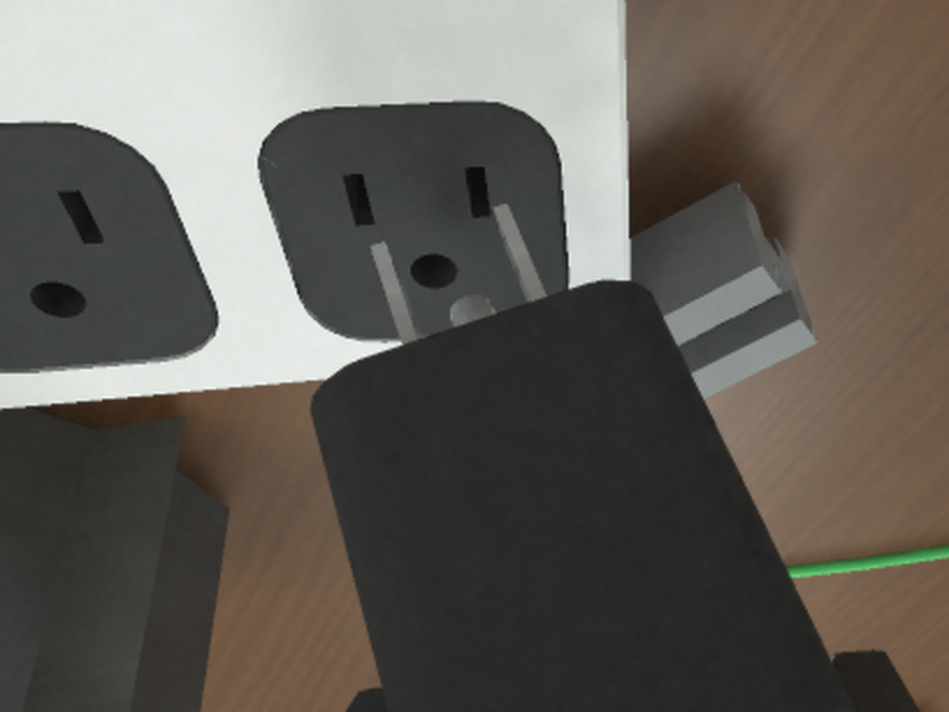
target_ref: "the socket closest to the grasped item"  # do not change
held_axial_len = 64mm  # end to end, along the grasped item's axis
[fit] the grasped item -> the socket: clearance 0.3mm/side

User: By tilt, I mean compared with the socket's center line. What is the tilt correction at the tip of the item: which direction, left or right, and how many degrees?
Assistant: Right, 14.0°

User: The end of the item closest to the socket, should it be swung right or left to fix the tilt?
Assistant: It should be swung right.

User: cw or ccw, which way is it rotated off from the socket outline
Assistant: ccw

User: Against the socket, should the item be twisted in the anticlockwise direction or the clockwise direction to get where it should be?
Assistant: clockwise

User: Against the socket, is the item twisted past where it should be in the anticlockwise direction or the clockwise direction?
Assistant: anticlockwise

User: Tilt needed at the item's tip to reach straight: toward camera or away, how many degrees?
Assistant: Away, 5.6°

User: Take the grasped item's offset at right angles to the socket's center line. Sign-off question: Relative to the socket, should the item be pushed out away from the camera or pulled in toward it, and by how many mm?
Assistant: Out away from the camera, 1.9 mm

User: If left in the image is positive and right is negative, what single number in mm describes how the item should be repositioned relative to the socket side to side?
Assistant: +3.3 mm

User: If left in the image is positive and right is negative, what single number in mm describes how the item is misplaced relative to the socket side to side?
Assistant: -3.3 mm

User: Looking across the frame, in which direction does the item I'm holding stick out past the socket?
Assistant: To the right.
